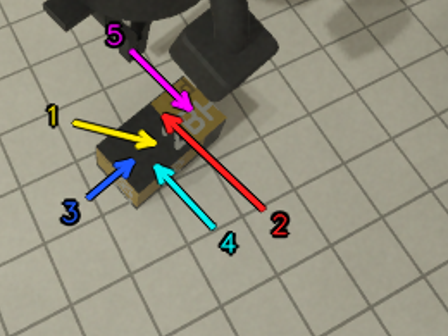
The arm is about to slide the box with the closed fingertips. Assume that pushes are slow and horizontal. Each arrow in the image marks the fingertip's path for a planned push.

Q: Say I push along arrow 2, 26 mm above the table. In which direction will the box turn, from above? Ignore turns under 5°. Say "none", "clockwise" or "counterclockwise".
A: counterclockwise
